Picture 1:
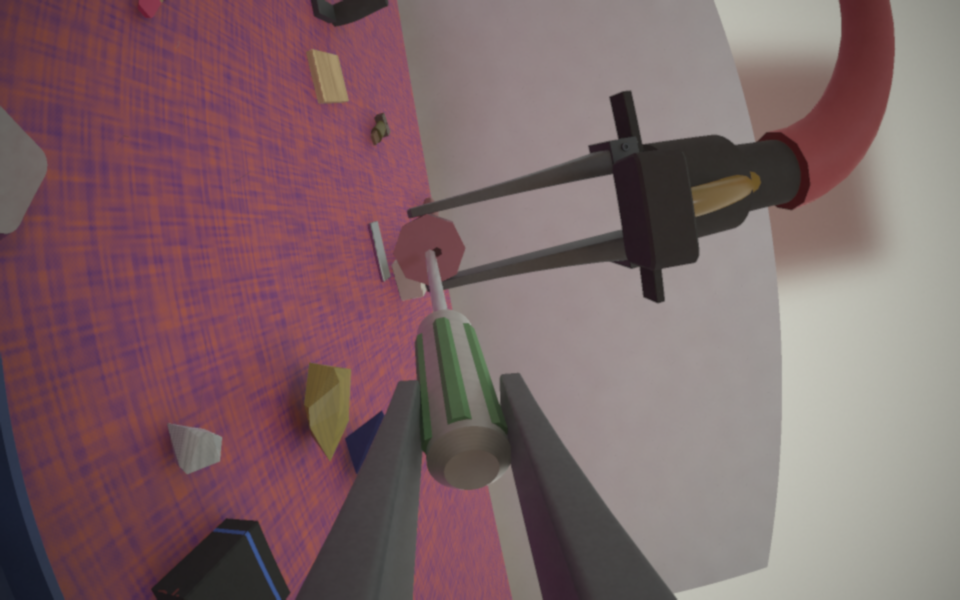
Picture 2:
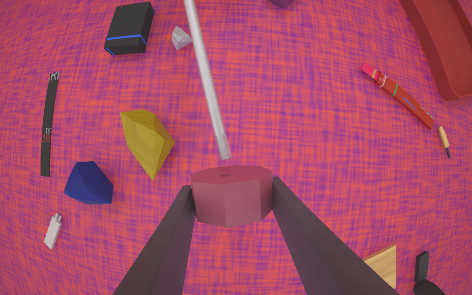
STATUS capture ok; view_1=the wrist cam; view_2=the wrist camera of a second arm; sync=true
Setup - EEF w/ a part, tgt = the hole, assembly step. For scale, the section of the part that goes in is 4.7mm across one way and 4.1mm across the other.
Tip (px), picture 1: (429, 254)
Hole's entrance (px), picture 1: (437, 252)
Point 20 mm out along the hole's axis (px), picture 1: (436, 258)
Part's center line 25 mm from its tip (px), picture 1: (433, 271)
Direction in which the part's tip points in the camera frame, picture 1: [-0.15, -0.36, 0.92]
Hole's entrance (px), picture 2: (226, 175)
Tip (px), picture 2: (226, 158)
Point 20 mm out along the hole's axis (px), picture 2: (221, 123)
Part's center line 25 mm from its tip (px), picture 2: (211, 97)
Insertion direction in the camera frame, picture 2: [0.08, 0.99, 0.10]
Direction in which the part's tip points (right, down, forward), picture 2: [0.23, 0.96, 0.14]
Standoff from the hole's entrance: 6.0 mm
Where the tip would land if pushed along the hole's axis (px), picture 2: (227, 173)
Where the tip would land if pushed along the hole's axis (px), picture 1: (430, 252)
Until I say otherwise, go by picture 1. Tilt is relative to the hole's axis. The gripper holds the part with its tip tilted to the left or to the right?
The tip is tilted to the left.
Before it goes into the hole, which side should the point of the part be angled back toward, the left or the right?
It should be angled back toward the right.
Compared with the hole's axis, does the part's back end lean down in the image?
Yes
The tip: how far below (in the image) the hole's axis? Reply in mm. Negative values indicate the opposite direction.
0.2
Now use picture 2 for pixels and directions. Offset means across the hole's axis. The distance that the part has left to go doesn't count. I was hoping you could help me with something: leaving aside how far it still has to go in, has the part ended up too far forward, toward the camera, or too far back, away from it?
back
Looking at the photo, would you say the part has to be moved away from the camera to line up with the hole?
No
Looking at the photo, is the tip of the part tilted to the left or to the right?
To the right.
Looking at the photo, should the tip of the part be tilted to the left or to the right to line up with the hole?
To the left.
